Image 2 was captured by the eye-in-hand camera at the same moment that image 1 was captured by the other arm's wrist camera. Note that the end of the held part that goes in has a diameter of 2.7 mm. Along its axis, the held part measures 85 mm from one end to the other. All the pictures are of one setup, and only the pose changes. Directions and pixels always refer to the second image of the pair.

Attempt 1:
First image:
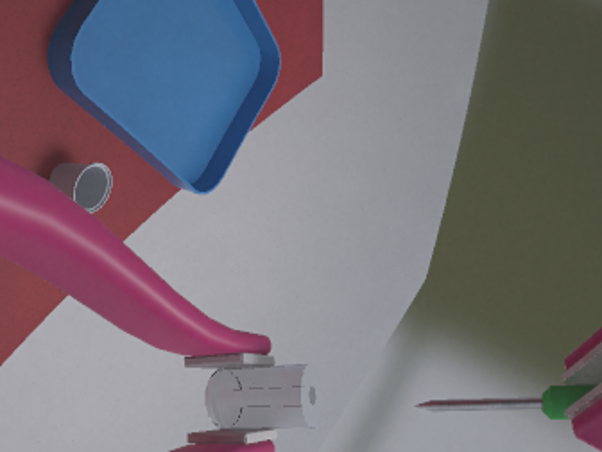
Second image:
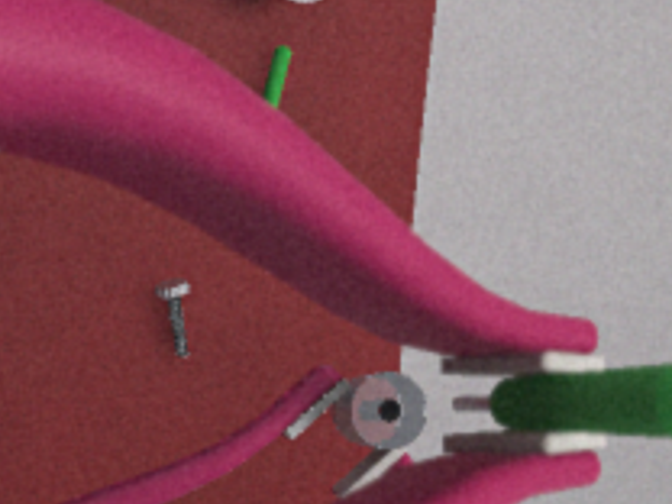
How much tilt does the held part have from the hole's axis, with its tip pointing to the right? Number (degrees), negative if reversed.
0
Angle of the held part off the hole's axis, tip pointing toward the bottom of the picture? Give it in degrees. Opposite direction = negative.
0
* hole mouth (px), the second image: (389, 410)

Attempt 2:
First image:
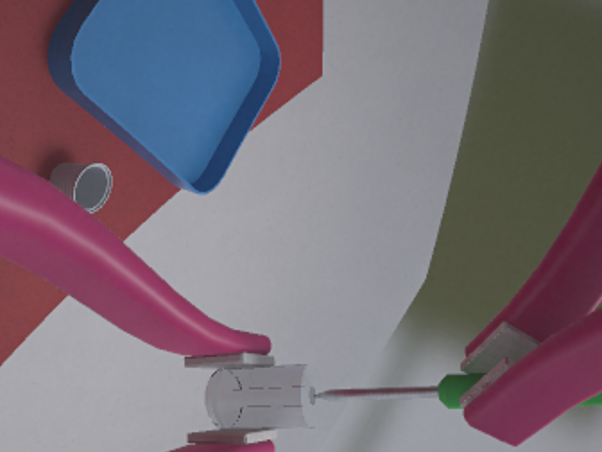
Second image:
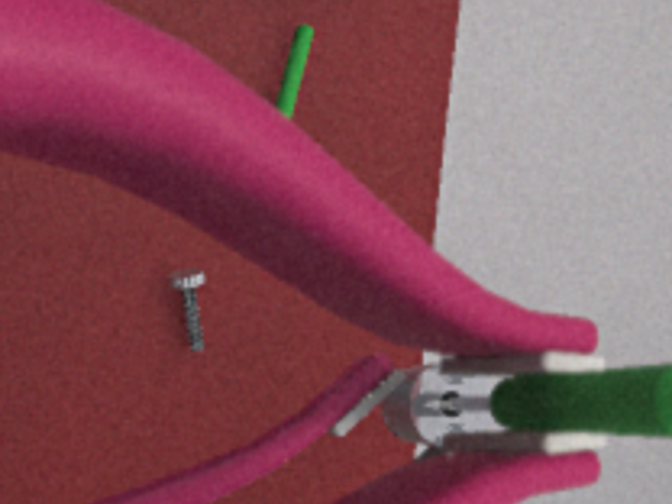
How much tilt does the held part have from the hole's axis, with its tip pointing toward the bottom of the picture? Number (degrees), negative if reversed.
0
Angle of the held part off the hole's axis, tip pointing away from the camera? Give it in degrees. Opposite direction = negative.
0
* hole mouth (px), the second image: (452, 404)

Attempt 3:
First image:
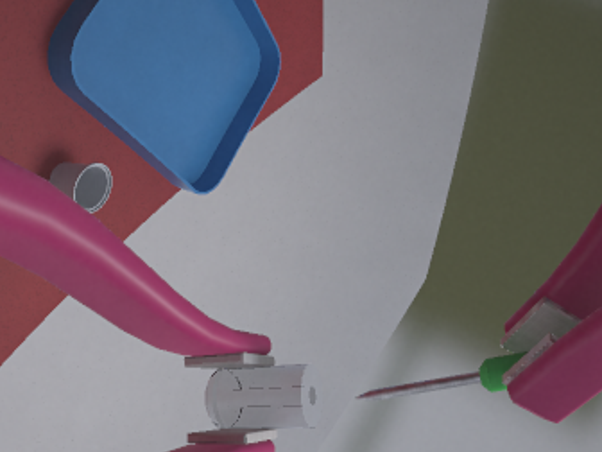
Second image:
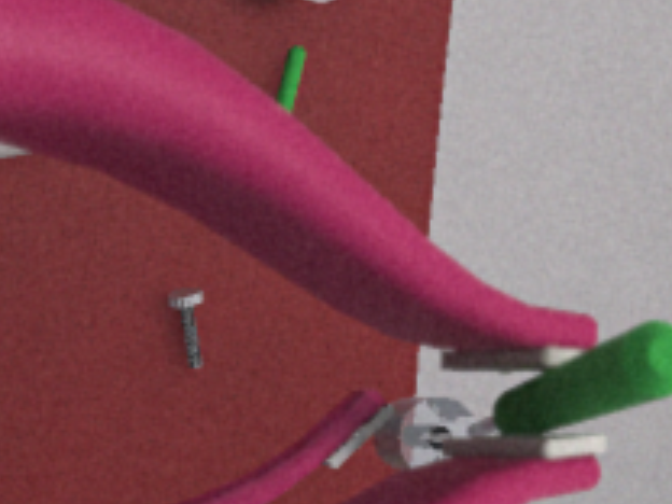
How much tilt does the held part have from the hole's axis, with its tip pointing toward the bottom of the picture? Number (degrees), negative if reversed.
6
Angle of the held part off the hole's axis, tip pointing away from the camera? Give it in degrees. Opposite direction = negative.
5
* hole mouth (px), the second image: (439, 438)

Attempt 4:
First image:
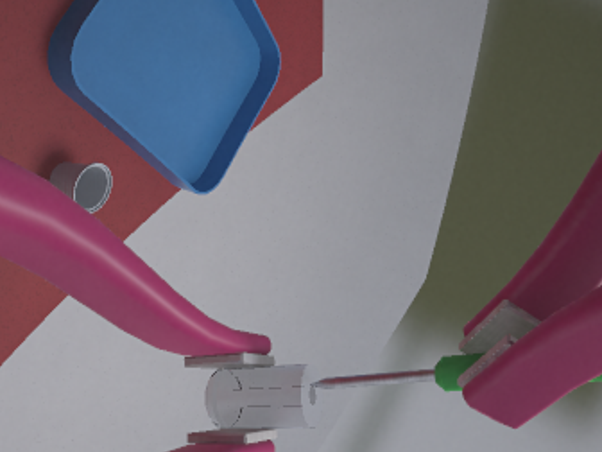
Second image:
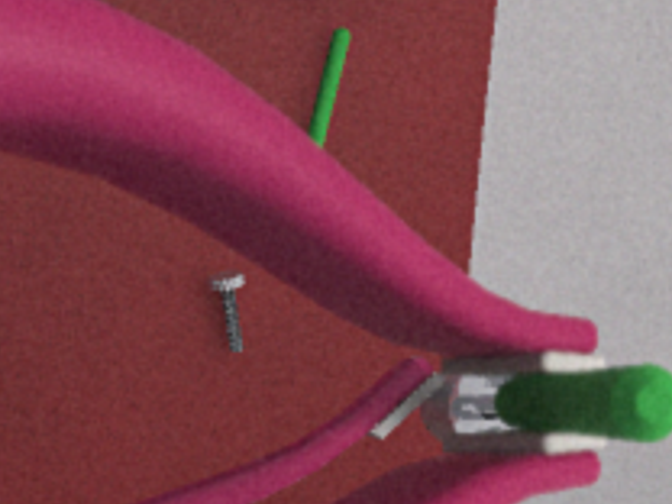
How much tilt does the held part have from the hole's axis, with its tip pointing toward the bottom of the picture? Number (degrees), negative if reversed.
0
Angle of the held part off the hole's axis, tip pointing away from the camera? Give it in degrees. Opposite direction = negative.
4
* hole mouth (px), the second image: (491, 407)
